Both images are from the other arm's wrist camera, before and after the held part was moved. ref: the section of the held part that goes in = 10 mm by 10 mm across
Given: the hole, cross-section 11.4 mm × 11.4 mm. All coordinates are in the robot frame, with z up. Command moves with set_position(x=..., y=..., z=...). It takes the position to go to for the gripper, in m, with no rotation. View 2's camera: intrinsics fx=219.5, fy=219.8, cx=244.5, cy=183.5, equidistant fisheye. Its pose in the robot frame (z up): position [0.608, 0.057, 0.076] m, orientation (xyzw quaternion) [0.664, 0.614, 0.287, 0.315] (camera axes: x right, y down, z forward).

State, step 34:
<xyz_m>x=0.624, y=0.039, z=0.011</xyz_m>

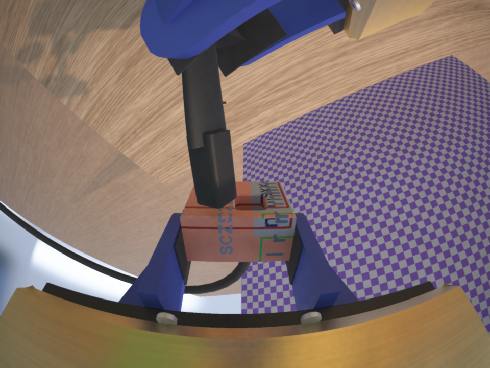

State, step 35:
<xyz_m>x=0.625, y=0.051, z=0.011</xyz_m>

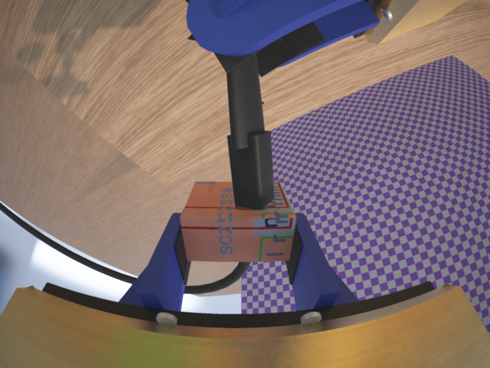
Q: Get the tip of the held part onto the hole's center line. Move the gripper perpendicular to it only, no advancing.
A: set_position(x=0.630, y=0.050, z=0.002)
